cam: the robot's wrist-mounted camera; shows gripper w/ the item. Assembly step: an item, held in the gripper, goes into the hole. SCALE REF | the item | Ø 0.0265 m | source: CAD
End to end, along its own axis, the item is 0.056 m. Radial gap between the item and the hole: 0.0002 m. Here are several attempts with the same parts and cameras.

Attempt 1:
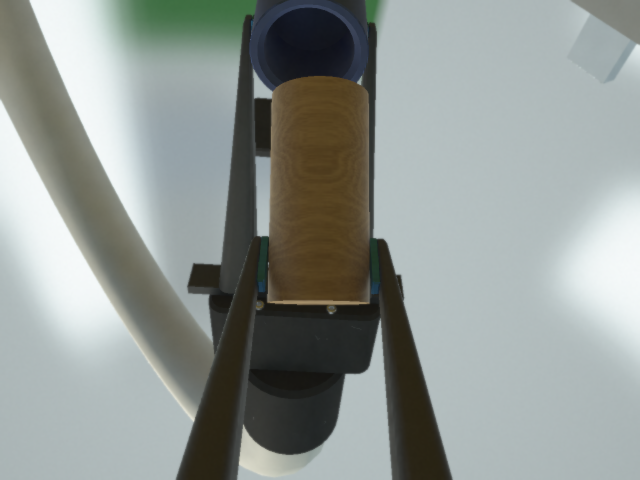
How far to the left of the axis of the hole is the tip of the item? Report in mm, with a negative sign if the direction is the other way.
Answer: -3.6

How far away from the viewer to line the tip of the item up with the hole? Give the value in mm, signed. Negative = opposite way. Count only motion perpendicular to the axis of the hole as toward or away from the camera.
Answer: -1.0

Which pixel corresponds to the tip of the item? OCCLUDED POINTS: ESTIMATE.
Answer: x=320, y=98

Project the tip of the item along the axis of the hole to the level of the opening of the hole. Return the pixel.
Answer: x=321, y=58

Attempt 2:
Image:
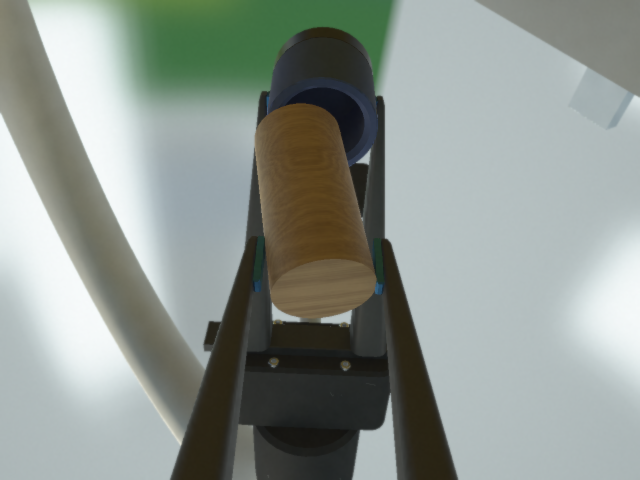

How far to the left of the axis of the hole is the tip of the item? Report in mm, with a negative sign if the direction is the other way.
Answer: 7.4

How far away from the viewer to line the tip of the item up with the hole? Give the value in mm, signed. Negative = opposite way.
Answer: -0.5

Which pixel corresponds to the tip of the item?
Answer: x=297, y=138

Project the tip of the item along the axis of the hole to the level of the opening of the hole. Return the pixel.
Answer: x=297, y=129
